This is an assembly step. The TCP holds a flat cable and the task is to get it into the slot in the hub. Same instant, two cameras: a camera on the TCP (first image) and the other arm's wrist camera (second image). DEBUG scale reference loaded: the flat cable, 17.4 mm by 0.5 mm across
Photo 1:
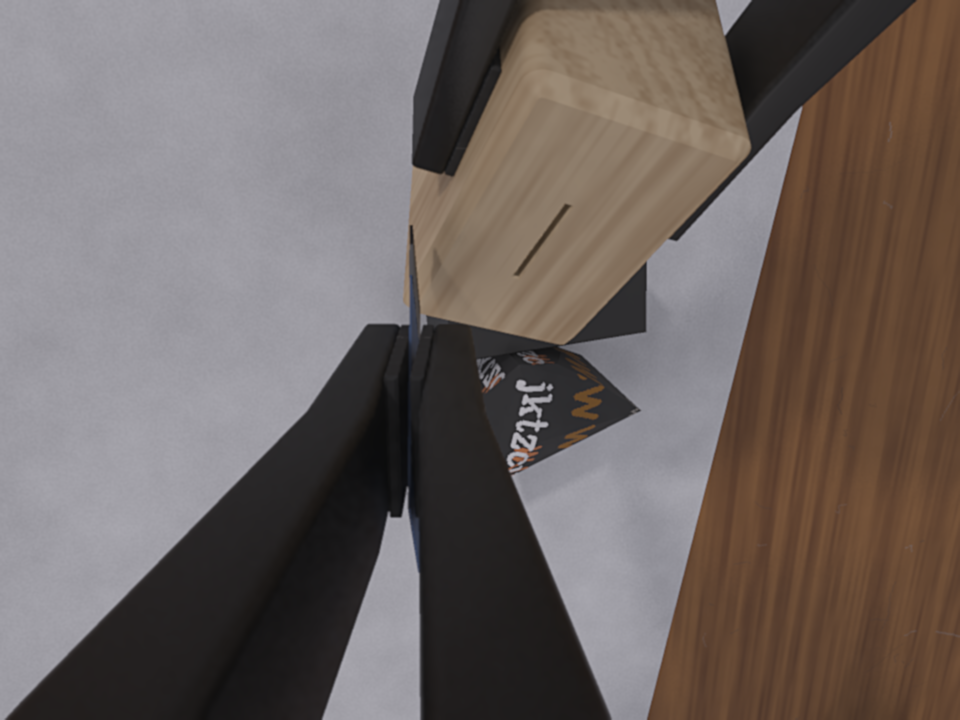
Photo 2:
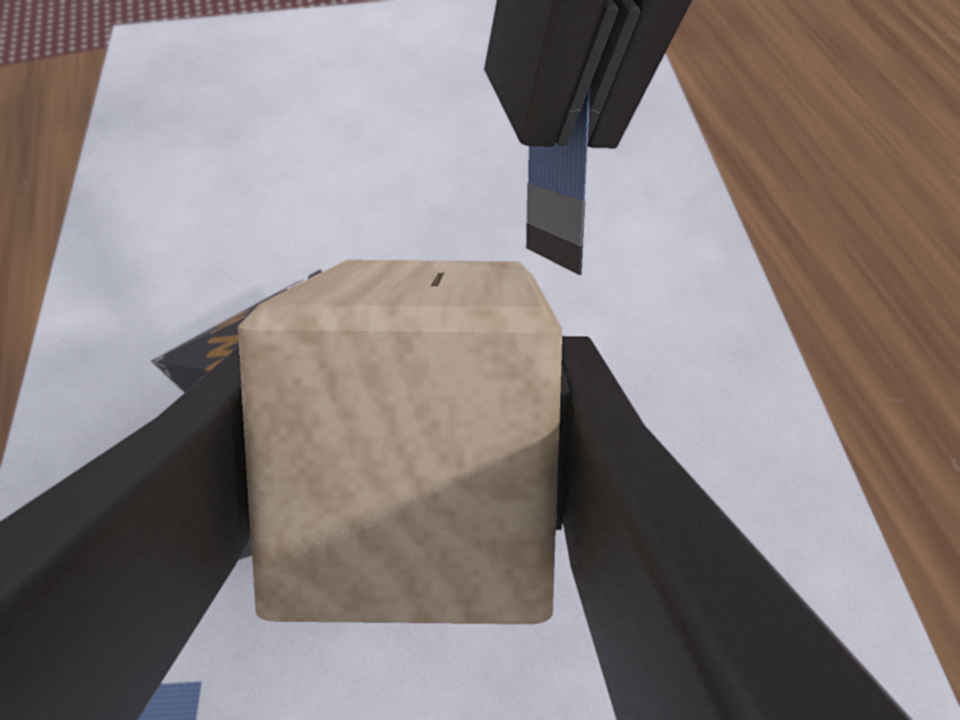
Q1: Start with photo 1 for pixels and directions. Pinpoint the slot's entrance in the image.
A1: (540, 244)

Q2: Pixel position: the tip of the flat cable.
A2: (415, 268)

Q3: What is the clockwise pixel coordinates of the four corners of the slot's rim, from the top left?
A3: (565, 205), (571, 206), (518, 278), (513, 276)

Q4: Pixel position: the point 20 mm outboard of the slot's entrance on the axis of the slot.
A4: (545, 360)

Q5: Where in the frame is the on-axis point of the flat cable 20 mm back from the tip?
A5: (414, 373)

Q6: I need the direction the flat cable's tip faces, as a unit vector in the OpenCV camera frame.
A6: [-0.05, -0.78, 0.62]

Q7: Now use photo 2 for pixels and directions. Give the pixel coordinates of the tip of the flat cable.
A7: (551, 260)

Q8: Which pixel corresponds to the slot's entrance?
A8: (437, 277)

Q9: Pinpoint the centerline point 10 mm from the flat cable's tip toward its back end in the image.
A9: (554, 191)

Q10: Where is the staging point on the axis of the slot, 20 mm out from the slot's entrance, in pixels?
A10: (436, 118)

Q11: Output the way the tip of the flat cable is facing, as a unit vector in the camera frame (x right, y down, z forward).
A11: [0.00, 0.94, 0.35]

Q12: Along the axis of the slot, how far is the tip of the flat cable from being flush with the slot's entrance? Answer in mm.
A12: 1 mm

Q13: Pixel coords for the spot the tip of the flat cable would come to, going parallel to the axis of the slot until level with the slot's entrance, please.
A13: (551, 270)

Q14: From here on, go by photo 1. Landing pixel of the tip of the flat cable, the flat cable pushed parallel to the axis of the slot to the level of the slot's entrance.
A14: (415, 261)

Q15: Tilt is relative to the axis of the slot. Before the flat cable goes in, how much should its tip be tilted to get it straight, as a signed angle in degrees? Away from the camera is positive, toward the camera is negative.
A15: -8°

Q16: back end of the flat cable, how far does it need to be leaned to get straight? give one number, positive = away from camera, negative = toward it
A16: +8°

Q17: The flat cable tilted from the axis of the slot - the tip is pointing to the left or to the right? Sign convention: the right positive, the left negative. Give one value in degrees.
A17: -3

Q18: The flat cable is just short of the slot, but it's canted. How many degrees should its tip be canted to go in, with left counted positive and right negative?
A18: -3°

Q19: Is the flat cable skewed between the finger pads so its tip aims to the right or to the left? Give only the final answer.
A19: left

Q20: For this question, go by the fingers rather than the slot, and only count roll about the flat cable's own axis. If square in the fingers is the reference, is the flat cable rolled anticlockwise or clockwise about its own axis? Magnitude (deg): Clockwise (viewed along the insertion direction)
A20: 0 degrees

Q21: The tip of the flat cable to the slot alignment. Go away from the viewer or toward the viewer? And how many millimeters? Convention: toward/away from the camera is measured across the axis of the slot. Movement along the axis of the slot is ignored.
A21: 5 mm toward

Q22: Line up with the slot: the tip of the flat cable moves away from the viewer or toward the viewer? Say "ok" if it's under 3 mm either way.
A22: toward

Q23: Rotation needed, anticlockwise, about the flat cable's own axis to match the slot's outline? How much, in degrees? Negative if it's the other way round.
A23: -21

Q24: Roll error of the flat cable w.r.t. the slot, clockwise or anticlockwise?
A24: anticlockwise

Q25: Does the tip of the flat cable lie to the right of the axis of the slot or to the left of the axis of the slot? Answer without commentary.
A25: left

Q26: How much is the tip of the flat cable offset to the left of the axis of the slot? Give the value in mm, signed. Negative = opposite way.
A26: +19

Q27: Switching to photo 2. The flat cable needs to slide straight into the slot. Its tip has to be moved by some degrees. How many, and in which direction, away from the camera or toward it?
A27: 8 degrees, toward the camera.

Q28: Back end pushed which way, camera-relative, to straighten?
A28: Away from the camera.
